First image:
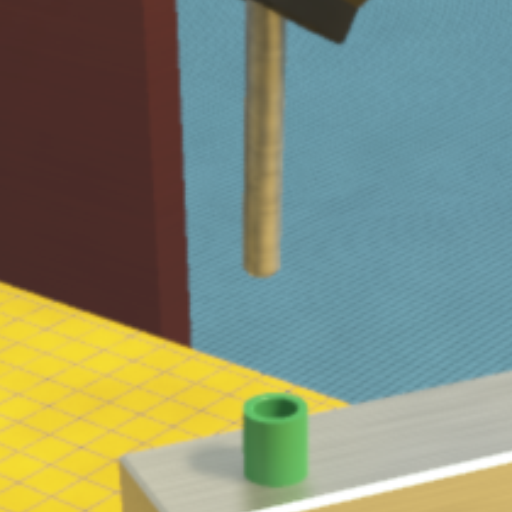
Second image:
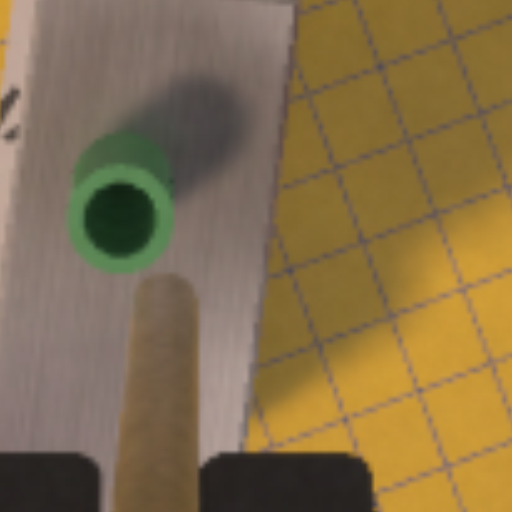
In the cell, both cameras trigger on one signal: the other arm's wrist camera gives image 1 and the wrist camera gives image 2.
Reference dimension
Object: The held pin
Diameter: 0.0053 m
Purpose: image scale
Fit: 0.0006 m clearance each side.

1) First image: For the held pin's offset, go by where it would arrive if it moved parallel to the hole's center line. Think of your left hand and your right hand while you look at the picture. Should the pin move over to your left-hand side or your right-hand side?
It should move over to the right-hand side.
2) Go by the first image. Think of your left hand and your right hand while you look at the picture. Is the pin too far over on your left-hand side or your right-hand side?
It's too far over on the left-hand side.
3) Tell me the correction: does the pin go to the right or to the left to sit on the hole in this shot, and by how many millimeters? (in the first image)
To the right, 2 millimeters
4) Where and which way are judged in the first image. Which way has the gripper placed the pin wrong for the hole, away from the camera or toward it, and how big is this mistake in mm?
Away from the camera, 3 mm.
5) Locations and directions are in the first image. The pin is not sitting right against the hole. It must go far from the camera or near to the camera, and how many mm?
Near to the camera, by 3 mm.
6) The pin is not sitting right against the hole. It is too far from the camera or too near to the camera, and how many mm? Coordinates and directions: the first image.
Too far from the camera, by 3 mm.
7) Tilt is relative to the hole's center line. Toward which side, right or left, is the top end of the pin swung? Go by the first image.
right
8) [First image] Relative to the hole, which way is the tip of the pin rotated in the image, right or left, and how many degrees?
Left, 2 degrees
